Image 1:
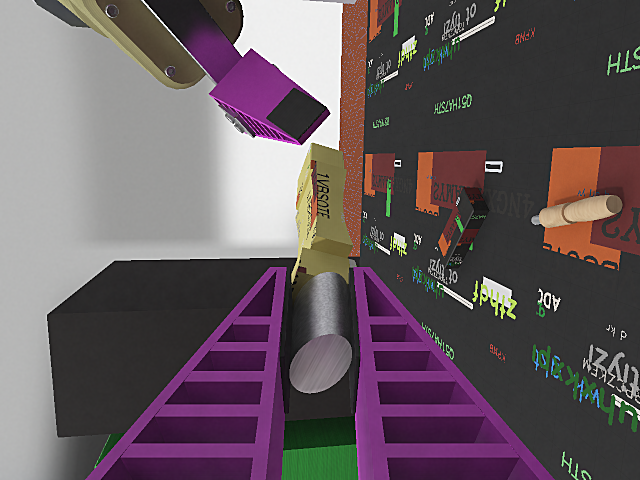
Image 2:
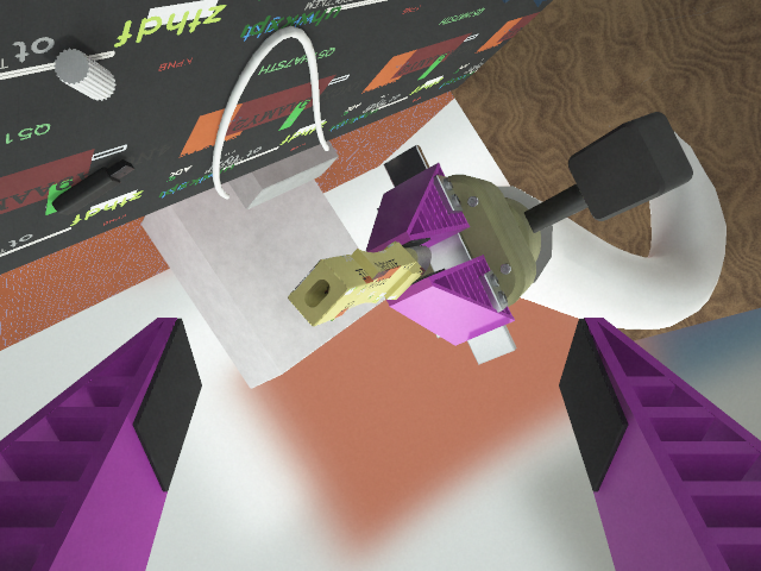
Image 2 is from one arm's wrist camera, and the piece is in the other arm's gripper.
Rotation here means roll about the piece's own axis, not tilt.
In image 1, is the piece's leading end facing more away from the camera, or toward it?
away
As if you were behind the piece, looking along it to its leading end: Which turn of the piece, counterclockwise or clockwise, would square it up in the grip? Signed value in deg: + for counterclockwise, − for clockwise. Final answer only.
18.5
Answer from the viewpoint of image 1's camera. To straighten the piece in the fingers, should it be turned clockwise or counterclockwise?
counterclockwise
